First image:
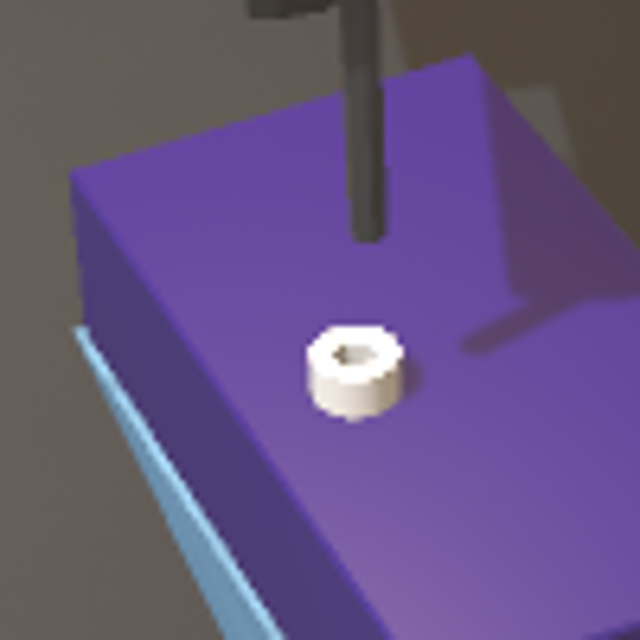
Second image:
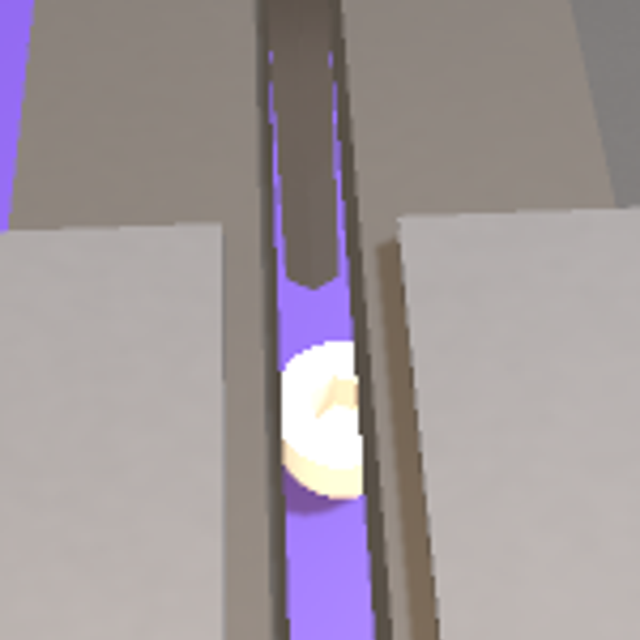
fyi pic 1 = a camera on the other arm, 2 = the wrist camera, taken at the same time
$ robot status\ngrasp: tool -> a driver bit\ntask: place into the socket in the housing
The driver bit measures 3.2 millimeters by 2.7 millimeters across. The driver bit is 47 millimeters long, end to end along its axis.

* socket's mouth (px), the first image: [354, 352]
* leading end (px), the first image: [368, 234]
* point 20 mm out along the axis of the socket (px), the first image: [344, 146]
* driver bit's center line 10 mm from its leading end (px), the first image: [363, 127]
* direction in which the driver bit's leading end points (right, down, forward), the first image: [0.08, 0.74, 0.67]
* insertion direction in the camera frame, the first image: [0.08, 0.74, 0.67]
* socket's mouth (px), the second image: [341, 403]
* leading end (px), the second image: [311, 264]
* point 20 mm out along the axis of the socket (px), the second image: [333, 218]
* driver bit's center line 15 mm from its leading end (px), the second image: [303, 107]
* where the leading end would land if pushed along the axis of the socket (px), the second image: [317, 376]
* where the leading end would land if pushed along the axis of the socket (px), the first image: [374, 361]
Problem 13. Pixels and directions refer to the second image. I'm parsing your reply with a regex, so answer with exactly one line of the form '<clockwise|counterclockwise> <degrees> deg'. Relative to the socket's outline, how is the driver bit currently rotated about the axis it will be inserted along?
clockwise 9 deg
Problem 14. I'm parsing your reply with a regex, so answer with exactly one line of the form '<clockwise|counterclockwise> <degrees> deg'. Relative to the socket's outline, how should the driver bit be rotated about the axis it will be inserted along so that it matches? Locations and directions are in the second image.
counterclockwise 9 deg
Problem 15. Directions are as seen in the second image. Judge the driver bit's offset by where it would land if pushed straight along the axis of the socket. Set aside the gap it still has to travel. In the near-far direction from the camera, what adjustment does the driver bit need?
Move it nearer the camera.
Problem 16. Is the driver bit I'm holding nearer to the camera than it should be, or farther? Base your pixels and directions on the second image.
It's farther than it should be.
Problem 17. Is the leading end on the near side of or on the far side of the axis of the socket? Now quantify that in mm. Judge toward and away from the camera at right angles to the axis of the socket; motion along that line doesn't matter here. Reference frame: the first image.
1.3 mm to the near side
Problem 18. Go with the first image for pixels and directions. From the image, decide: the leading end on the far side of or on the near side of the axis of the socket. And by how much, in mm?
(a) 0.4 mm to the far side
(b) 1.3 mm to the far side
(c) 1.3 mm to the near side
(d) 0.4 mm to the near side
c
